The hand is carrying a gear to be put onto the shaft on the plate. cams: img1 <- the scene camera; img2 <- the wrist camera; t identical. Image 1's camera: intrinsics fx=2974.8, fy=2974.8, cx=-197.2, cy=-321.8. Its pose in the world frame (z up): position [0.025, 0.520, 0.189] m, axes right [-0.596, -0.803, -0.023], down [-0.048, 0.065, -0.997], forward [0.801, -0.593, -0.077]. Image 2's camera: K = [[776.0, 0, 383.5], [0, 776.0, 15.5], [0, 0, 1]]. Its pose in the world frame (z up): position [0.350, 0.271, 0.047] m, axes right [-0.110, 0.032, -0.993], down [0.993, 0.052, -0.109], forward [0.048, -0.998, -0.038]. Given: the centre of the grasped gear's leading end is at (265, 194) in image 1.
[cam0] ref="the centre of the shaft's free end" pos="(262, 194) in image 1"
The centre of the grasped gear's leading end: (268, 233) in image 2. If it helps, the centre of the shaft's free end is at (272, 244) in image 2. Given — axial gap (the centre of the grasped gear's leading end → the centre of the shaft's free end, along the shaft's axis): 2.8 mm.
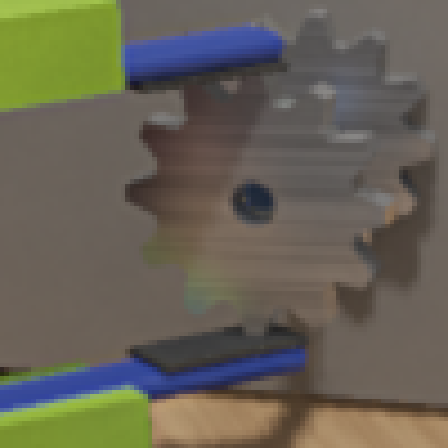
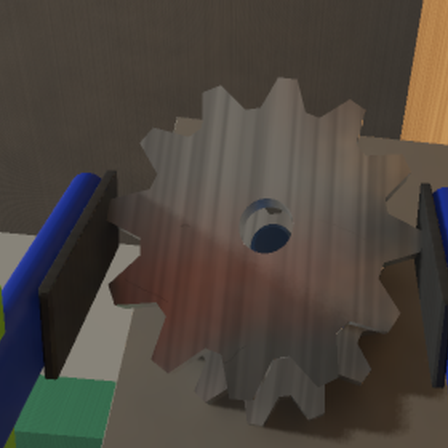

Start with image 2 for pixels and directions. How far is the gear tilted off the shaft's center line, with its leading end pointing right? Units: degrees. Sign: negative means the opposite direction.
0
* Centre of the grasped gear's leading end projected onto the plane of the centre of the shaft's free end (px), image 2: (269, 237)
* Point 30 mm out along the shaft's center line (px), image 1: (228, 237)
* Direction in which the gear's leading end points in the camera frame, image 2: [-0.08, 0.41, 0.91]
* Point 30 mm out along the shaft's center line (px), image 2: (264, 183)
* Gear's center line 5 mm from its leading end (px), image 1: (256, 201)

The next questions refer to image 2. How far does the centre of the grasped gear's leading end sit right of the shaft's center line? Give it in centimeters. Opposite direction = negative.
-0.1
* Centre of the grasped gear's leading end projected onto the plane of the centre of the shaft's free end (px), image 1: (268, 191)
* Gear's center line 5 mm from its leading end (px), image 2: (266, 227)
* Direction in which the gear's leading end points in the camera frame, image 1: [0.44, -0.08, 0.90]

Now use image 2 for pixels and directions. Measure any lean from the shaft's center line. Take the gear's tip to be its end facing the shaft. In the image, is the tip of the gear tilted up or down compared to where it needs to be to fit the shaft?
up

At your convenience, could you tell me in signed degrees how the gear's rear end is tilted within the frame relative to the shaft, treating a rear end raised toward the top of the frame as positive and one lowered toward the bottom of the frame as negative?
-6°
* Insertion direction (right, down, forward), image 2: [-0.09, 0.51, 0.86]

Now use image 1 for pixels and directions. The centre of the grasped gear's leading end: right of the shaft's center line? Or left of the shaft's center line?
Right

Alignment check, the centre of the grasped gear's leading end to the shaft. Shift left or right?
Left
